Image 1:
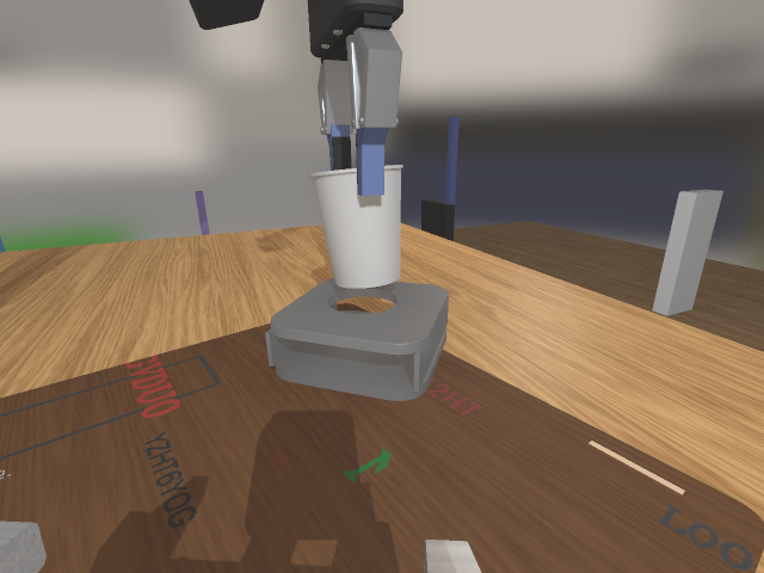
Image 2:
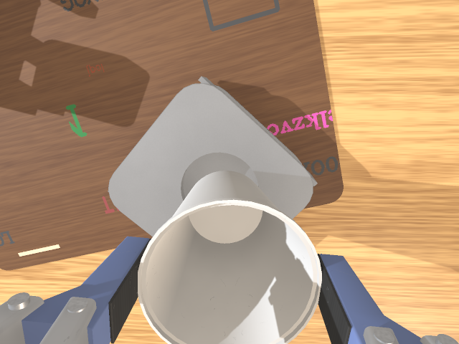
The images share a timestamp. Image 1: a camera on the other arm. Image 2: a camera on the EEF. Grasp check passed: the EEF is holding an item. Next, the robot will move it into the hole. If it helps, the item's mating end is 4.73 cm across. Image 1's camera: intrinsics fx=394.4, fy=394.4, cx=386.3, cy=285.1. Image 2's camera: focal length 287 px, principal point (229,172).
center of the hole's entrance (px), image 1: (362,300)
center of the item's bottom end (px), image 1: (368,279)
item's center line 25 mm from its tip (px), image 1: (364,245)
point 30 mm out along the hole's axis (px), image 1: (361,260)
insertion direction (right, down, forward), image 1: [0.01, 0.95, 0.33]
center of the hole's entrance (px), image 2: (219,190)
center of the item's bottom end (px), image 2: (225,208)
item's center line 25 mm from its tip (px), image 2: (226,225)
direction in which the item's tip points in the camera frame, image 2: [-0.04, -0.23, 0.97]
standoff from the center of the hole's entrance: 13.6 mm
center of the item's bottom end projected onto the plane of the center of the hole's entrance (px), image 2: (227,200)
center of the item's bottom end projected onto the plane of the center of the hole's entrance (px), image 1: (368,296)
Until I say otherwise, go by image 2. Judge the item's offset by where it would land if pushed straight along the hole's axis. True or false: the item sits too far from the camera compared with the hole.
True
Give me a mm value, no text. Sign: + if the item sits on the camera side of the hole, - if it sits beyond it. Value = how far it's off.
-5.3
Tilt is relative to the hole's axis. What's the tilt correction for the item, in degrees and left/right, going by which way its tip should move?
5° right
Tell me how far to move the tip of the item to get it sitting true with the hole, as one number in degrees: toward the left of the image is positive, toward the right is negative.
-5°
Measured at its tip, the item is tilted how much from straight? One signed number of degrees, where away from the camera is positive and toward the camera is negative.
+4°
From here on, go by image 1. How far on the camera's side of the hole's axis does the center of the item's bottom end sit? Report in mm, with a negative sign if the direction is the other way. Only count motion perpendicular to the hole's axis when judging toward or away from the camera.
-6.8
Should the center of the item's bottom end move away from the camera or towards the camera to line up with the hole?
towards
